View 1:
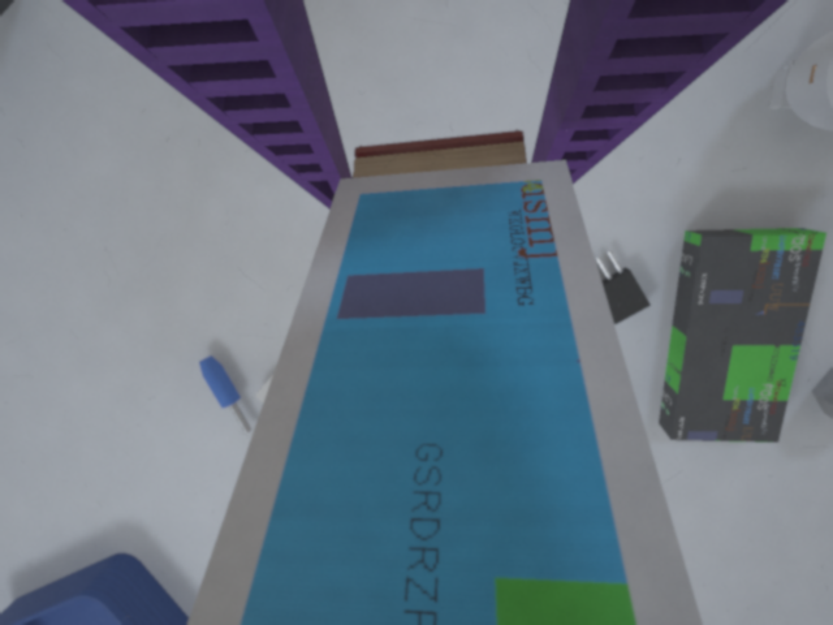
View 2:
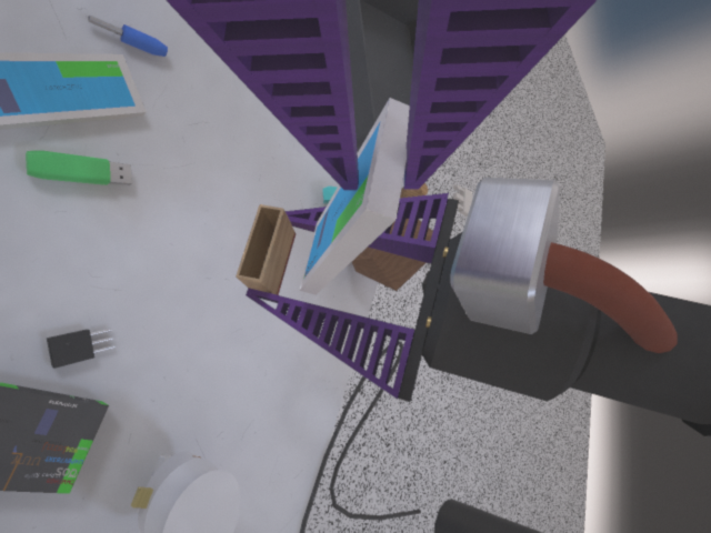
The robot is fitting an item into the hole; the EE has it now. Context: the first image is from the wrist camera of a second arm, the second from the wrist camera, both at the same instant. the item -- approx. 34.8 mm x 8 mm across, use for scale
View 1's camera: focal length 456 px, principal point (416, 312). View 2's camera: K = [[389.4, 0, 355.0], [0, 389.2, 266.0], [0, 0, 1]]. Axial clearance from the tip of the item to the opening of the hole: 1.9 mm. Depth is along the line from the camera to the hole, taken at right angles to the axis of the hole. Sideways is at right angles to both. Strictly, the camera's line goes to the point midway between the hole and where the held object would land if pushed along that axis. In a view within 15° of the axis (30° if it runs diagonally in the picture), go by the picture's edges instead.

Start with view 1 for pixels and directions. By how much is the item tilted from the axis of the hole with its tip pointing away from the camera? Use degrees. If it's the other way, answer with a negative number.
21.1

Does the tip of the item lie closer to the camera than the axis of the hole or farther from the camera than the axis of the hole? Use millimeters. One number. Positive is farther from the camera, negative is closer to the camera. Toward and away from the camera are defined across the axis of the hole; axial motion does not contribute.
-30

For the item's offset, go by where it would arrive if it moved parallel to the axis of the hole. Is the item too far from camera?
No

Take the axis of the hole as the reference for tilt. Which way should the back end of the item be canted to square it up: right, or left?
It should be canted right.

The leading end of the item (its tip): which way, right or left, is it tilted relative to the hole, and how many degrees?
Right, 2.7°

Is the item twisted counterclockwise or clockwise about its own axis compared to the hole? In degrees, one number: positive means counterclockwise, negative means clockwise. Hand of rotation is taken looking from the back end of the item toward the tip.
0.6

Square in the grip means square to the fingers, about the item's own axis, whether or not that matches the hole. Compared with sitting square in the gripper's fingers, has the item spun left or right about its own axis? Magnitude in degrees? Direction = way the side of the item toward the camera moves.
11.4° right

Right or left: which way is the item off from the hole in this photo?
It's off to the right.

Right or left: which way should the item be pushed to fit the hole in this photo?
It should be pushed to the left.
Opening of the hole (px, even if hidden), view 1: (442, 267)
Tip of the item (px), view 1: (451, 191)
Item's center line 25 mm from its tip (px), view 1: (446, 303)
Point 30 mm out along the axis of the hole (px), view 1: (446, 402)
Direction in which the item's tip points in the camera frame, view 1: [0.07, -0.73, 0.68]
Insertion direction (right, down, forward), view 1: [0.00, -0.93, 0.37]
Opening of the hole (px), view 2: (260, 241)
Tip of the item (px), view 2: (316, 258)
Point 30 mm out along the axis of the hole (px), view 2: (239, 214)
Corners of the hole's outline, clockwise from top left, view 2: (261, 206), (280, 210), (259, 279), (238, 275)
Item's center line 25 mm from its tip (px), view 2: (328, 241)
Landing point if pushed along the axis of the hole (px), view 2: (316, 259)
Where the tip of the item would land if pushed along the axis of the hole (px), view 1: (450, 182)
